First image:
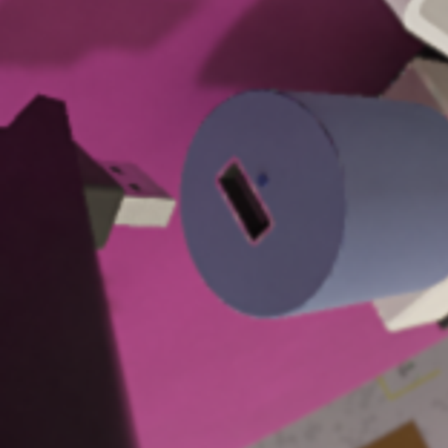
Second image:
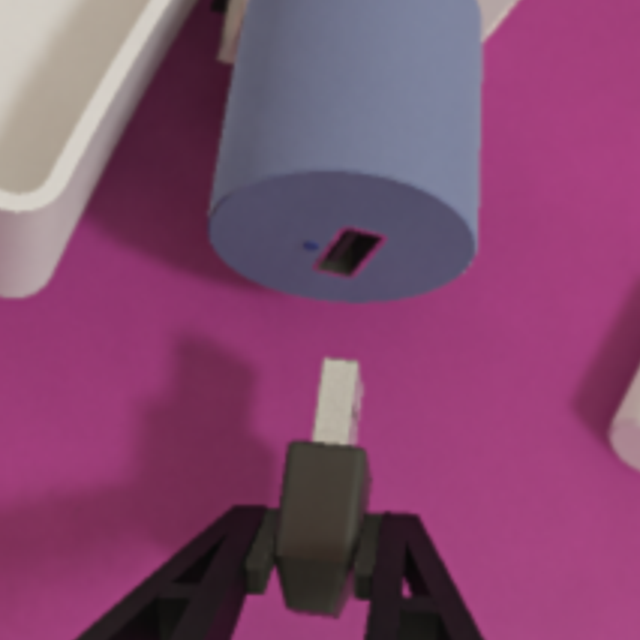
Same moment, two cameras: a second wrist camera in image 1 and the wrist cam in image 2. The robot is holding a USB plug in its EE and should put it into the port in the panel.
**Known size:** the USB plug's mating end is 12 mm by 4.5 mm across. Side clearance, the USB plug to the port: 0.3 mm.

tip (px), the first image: (150, 194)
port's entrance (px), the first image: (244, 201)
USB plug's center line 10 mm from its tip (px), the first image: (96, 190)
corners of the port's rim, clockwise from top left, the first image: (234, 160), (272, 223), (253, 242), (217, 179)
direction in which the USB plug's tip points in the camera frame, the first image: [0.82, 0.00, 0.58]
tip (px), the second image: (344, 373)
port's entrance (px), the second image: (348, 253)
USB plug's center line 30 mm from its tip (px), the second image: (315, 592)
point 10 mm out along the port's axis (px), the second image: (342, 317)
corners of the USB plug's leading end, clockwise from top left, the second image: (323, 357), (358, 360), (362, 388), (331, 385)
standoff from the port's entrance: 16.5 mm
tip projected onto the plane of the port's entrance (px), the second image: (352, 267)
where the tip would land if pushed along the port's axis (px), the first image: (227, 190)
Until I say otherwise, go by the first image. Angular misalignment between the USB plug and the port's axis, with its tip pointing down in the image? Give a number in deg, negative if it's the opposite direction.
5.2
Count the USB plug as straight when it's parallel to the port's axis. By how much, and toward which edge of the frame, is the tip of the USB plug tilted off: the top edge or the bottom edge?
5.2° toward the bottom edge
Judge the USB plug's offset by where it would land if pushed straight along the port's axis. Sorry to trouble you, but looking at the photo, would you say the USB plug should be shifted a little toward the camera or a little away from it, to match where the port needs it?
toward
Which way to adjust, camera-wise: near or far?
Near.
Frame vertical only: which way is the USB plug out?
Toward the top
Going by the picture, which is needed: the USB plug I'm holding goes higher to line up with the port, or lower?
lower
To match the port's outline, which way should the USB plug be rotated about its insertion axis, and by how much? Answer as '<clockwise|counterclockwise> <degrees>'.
clockwise 23.1
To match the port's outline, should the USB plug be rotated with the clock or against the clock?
with
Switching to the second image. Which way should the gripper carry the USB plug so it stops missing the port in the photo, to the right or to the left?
It should carry it to the left.
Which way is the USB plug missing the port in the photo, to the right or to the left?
It's missing it to the right.
